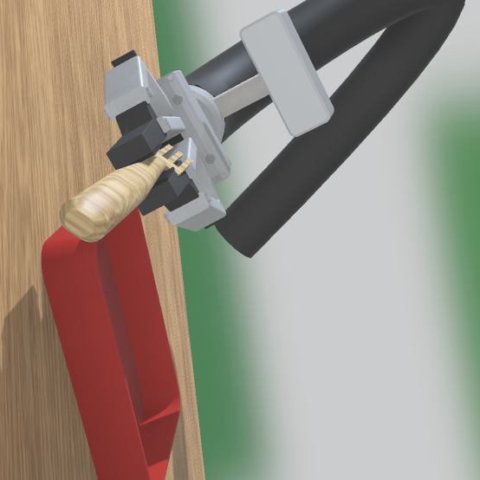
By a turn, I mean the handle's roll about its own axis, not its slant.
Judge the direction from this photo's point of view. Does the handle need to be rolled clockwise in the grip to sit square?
yes

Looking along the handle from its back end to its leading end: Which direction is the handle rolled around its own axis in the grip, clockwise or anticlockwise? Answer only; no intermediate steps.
clockwise

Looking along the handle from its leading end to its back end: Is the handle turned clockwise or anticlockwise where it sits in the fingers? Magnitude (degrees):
anticlockwise, 28°
